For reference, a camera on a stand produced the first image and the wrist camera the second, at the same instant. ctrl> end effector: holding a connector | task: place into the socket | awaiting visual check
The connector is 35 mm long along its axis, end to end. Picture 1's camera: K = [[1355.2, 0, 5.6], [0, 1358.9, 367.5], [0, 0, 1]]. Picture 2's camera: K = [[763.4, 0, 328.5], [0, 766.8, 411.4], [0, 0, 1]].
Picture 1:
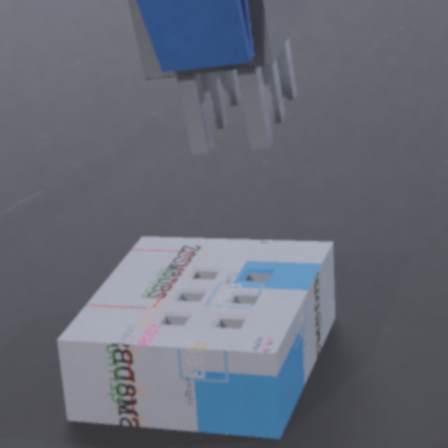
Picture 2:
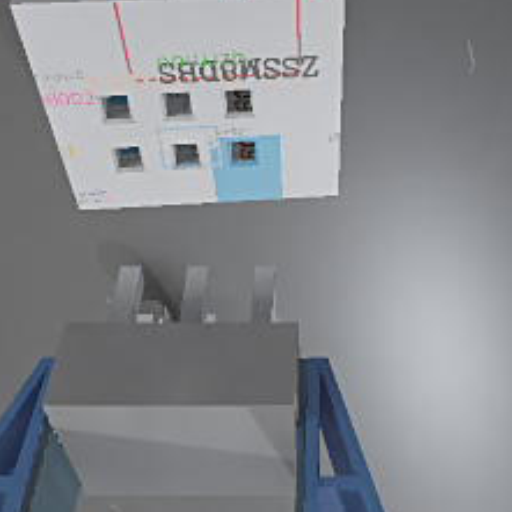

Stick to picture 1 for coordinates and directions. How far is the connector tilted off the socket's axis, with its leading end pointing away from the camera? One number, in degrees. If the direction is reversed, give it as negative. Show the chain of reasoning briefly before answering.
Leading end at (245, 123)
10 mm back along its center line: (237, 76)
If it were straight, that would be at (243, 74)
The difference has a component of 0.9 px towards the camera
At about 1.32 px/mm, that's 0.9 / 1.32 = 0.7 mm
Its tail end leans asin(0.7 / 10) = 4° that way, so its leading end points away from the camera
So: 4

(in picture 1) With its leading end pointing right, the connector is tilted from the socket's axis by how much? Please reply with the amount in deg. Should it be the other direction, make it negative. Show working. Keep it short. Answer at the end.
Leading end at (245, 123)
10 mm back along its center line: (237, 76)
If it were straight, that would be at (243, 74)
The difference has a component of 5.7 px left
At about 5.07 px/mm, that's 5.7 / 5.07 = 1.1 mm
Its tail end leans asin(1.1 / 10) = 6° that way, so its leading end points right
So: 6

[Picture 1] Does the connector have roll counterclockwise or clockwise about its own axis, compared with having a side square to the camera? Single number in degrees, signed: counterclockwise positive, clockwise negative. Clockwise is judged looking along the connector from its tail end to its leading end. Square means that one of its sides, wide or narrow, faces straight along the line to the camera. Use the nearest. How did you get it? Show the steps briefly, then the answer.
Across its leading end, its midline runs from (209, 126) to (283, 119)
Square to the camera, that would run from (207, 131) to (284, 115)
So it's rolled about 17° clockwise
So: -17

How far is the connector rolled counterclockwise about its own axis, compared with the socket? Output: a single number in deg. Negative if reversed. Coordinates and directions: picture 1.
1
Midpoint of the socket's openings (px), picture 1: (216, 296)
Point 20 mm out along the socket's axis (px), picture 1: (210, 209)
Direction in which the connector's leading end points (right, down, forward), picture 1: [0.25, 0.84, 0.48]
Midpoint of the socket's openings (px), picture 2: (182, 132)
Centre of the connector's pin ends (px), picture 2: (203, 298)
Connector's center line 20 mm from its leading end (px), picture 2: (192, 381)
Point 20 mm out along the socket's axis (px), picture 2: (181, 201)
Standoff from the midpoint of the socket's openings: 37.6 mm
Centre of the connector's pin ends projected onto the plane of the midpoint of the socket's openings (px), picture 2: (201, 162)
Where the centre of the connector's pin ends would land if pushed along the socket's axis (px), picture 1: (255, 292)

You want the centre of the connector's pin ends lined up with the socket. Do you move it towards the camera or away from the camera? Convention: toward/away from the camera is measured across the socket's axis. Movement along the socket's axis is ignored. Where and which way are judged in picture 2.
Towards

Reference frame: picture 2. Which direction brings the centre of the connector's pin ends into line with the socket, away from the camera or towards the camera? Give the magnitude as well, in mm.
7.4 mm towards

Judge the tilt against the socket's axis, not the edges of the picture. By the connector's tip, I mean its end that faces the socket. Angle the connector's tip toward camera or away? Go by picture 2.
toward

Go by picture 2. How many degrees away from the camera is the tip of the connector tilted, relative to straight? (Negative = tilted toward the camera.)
4°
